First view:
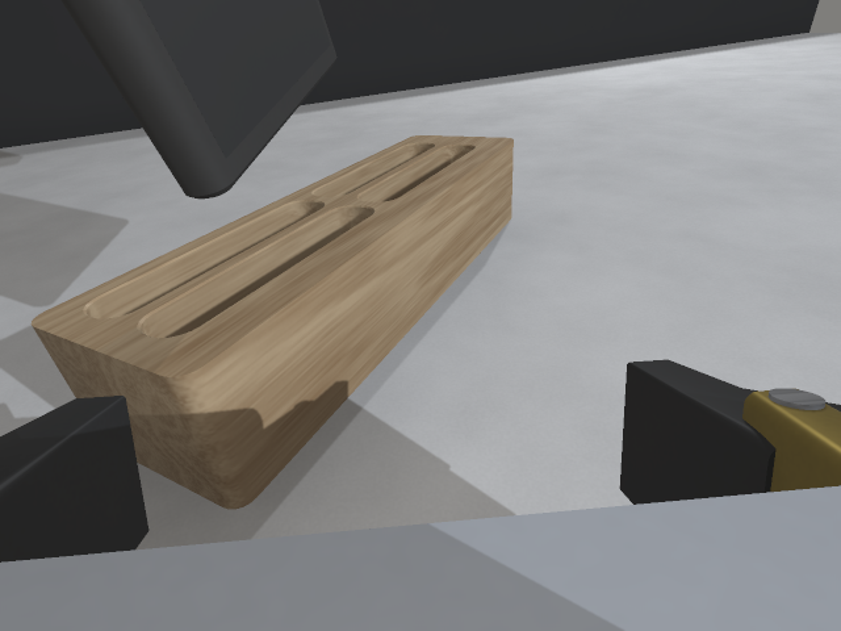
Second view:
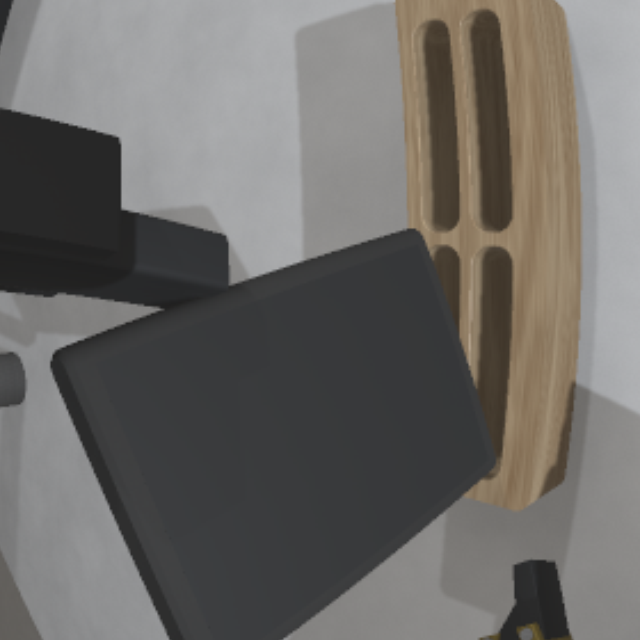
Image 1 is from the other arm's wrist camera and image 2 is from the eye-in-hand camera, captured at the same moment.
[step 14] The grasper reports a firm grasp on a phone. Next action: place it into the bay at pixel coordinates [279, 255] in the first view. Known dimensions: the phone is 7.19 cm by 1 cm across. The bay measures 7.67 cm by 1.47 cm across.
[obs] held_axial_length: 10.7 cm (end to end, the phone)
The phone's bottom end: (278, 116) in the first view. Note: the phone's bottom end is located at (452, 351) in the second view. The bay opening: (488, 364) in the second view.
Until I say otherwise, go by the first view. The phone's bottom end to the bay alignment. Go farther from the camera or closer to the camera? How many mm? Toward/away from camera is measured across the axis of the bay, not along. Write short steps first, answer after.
The first view: leading end at (278, 116), bay at (279, 255)
The second view: leading end at (452, 351), bay at (488, 364)
Let g be the gap along the axis, d the offset away from the first view's camera, and s the offset to the right in the first view
s ≈ 7.5 mm
In the first view it looks 30.8 mm out along the axis: 0.92 g + 0.38 d - 0.01 s = 30.8
In the second view it looks -5.4 mm across the axis (down is positive): -0.86 d - 0.5 s = -5.4
Solving: g = 32.8 mm, d = 1.9 mm
Final answer: closer, 1.9 mm
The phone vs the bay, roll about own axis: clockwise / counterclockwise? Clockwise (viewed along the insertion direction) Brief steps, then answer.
Across its leading end, its midline runs from (264, 119) to (293, 113)
Matched to the bay, that would run from (266, 117) to (290, 115)
So it's rolled about 16° counterclockwise
Final answer: counterclockwise
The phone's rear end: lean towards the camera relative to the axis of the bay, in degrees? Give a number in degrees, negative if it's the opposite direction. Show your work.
If it were straight, the phone would be seen about 82° from end-on
It's seen about 74° from end-on
Its rear end leans 82 - 74 = 8° closer to the camera, so its leading end points farther from the camera
Final answer: 8
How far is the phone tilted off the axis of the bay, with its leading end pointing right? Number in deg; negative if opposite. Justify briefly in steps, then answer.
Leading end at (278, 116)
20 mm back along its center line: (236, 18)
If it were straight, that would be at (256, 13)
The difference has a component of 21.0 px left
At about 5.06 px/mm, that's 21.0 / 5.06 = 4.2 mm
Its rear end leans asin(4.2 / 20) = 12° that way, so its leading end points right
Final answer: 12
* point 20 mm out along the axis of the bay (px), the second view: (460, 369)
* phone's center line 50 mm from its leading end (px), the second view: (337, 417)
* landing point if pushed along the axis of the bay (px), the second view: (499, 345)
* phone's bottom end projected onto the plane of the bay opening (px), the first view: (307, 247)
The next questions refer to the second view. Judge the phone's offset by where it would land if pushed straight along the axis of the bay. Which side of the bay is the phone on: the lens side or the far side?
the lens side
